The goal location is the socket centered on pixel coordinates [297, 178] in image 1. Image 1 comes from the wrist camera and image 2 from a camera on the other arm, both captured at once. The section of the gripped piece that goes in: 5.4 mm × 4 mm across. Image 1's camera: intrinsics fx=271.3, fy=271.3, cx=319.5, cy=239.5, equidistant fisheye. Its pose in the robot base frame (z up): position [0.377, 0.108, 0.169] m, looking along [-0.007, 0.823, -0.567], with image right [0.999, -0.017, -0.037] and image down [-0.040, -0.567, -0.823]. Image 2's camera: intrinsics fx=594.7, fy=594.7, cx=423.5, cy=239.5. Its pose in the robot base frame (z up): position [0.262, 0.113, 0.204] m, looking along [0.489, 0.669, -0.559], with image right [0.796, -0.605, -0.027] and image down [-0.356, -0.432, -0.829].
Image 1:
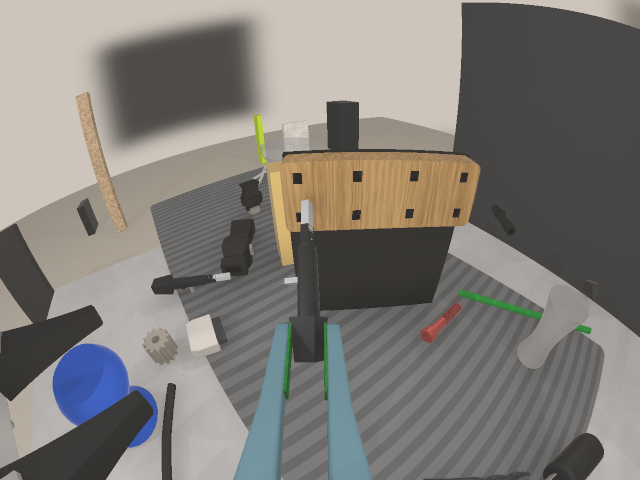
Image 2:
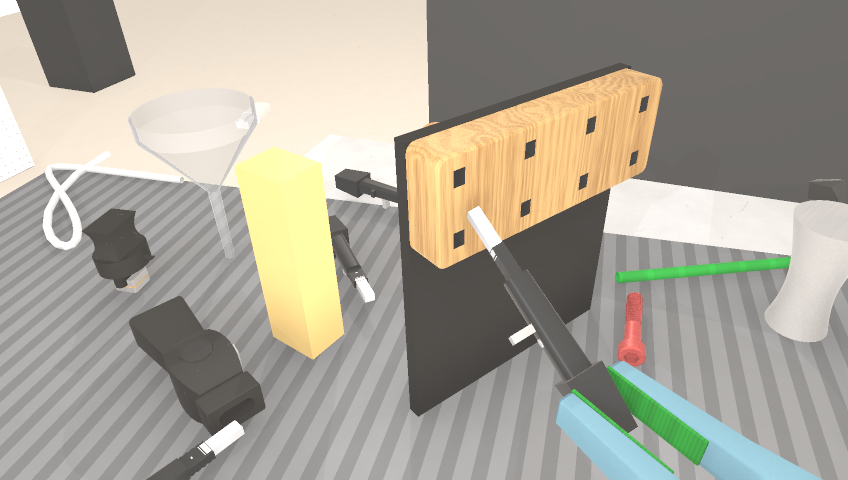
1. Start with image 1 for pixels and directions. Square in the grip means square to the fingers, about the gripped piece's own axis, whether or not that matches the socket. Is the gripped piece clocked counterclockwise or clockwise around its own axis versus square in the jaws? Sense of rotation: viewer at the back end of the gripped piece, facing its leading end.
Counterclockwise
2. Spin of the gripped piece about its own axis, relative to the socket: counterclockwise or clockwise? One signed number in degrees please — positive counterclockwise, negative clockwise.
21
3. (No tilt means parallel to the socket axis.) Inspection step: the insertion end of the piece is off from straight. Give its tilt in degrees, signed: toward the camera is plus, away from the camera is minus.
34°
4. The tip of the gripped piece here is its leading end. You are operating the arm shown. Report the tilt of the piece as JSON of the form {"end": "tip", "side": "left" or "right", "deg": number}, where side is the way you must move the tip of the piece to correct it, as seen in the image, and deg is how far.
{"end": "tip", "side": "right", "deg": 5}
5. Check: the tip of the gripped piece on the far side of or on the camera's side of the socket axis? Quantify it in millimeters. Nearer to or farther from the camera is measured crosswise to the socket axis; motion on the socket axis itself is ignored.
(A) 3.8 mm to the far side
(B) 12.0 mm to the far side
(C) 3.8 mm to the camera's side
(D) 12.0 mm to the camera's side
B
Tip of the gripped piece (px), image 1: (306, 202)
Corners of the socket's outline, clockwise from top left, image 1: (292, 173), (301, 172), (302, 183), (293, 184)
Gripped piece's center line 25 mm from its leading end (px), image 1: (307, 247)
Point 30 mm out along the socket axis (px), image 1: (293, 205)
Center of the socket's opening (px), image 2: (459, 177)
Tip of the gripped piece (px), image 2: (472, 211)
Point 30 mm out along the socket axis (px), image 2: (530, 217)
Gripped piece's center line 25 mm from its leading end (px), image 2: (515, 277)
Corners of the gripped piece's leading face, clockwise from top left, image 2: (468, 211), (478, 205), (477, 211), (466, 217)
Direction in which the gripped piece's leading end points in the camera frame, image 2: [-0.51, -0.83, 0.23]
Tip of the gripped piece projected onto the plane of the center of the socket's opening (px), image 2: (468, 209)
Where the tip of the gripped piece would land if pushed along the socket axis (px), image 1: (306, 200)
